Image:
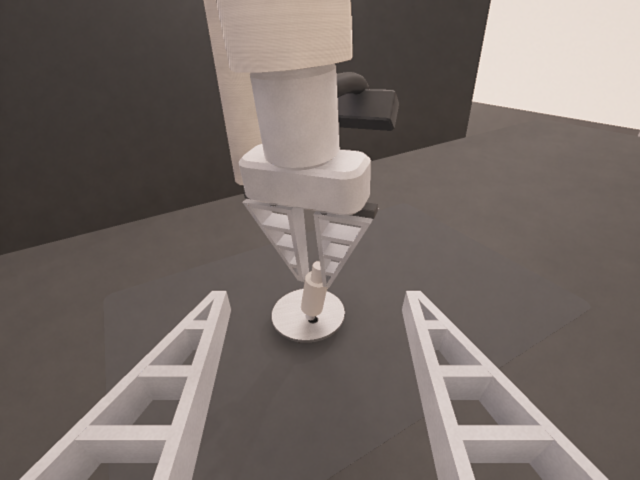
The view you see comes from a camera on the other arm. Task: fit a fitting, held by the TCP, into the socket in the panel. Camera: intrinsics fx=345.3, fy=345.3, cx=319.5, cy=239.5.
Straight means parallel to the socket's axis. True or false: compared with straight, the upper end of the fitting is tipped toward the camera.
True
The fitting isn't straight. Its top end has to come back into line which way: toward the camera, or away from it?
away
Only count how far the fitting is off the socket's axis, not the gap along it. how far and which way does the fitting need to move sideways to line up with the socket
2.4 mm right
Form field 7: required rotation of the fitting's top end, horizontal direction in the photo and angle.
Left, 10.0°
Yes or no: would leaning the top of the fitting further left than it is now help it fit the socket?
yes
